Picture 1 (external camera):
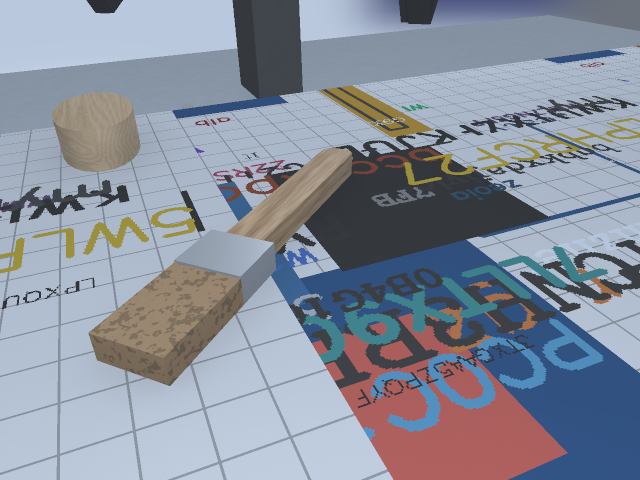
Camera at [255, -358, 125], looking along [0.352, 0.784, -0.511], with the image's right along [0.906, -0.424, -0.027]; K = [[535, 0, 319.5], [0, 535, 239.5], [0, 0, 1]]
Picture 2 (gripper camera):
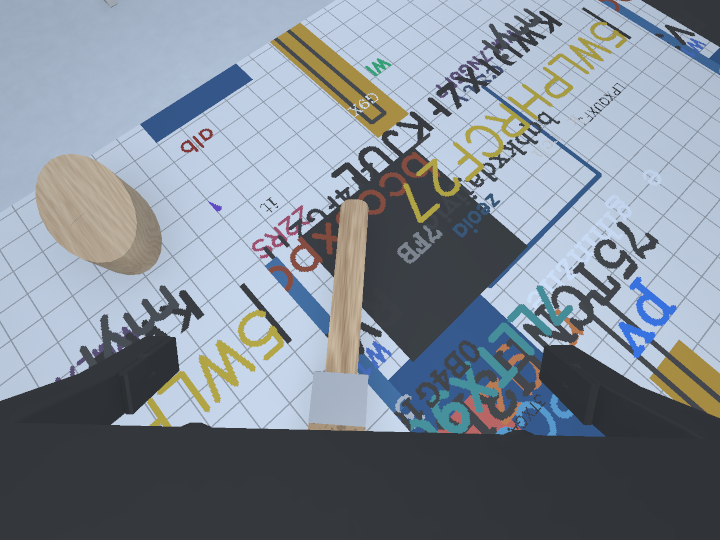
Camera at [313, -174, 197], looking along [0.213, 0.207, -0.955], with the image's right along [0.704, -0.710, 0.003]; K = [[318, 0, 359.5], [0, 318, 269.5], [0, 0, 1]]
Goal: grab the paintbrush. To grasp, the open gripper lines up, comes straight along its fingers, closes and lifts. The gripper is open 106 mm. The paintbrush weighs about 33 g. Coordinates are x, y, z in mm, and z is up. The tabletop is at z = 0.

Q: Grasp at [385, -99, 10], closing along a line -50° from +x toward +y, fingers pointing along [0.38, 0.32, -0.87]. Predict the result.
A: It's held firmly, and lifts cleanly.
